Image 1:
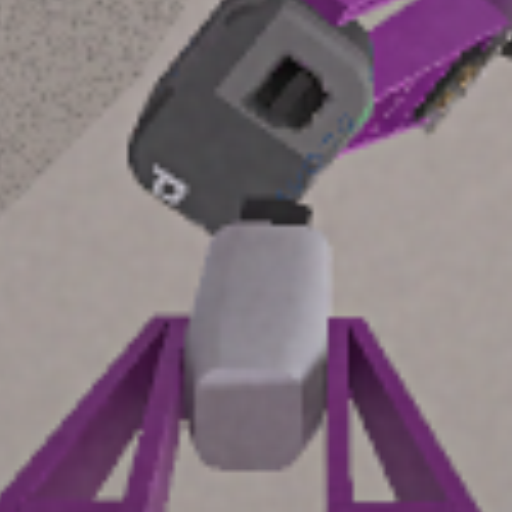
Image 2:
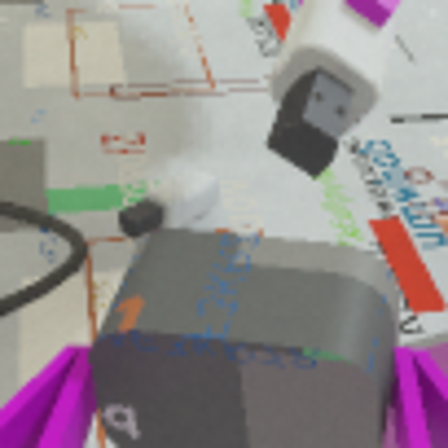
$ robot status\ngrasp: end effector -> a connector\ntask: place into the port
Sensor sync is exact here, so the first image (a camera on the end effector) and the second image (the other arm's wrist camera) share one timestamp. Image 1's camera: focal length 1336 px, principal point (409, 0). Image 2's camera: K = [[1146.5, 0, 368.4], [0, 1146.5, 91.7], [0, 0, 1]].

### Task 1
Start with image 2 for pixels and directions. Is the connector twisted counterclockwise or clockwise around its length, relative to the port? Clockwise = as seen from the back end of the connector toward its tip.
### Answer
Counterclockwise
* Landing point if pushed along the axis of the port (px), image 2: (268, 264)
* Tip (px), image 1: (277, 229)
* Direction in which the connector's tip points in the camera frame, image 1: [-0.03, -0.28, 0.96]
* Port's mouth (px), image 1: (290, 96)
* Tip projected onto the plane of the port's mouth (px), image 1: (288, 153)
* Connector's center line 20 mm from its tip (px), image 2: (333, 60)
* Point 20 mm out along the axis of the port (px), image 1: (280, 161)
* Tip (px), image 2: (305, 147)
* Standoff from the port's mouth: 21 mm
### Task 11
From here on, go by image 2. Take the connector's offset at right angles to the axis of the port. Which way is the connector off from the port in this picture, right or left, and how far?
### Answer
Left, 7 mm
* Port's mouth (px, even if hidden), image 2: (323, 297)
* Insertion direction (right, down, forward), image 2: [-0.15, 0.58, -0.80]
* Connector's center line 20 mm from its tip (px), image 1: (263, 323)
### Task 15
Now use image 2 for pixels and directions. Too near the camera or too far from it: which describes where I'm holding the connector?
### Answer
Too near the camera.
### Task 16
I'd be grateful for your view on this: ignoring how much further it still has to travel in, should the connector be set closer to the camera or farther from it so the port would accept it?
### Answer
farther
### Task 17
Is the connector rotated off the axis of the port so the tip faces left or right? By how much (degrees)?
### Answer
0.0°
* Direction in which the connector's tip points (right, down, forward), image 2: [-0.15, 0.58, -0.80]
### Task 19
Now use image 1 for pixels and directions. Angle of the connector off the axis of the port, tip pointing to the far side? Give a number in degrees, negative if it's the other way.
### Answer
0.0
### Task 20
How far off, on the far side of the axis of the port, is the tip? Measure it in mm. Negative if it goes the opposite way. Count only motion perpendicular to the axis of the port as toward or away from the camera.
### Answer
+8
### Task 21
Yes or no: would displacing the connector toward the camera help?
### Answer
Yes
